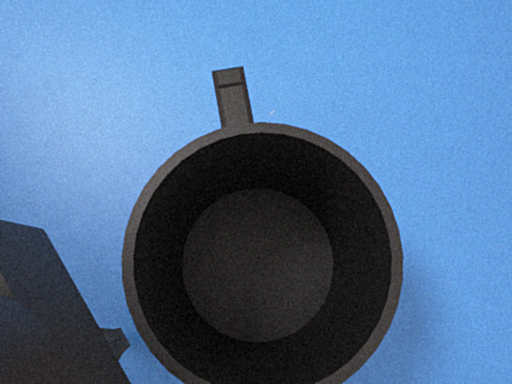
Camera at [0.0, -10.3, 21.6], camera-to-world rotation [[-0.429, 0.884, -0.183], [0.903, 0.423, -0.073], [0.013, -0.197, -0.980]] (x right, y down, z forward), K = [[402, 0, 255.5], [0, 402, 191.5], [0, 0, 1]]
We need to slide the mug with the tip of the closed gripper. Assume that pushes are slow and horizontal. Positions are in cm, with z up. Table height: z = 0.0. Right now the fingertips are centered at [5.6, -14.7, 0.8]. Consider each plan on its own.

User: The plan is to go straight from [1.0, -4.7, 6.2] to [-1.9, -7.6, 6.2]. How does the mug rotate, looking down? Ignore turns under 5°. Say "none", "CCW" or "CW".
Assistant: CCW

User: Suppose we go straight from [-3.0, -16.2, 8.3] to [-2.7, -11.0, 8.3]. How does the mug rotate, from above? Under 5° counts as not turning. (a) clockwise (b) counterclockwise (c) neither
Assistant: a

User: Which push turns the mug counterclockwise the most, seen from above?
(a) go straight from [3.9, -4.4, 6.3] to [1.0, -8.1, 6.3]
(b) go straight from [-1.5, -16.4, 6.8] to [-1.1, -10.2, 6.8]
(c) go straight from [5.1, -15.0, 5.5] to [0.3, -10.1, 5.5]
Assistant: (c)

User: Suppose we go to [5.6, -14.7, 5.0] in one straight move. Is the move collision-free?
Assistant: Yes

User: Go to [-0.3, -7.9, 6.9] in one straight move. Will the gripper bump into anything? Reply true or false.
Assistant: true

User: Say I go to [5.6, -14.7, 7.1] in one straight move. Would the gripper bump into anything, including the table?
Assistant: No
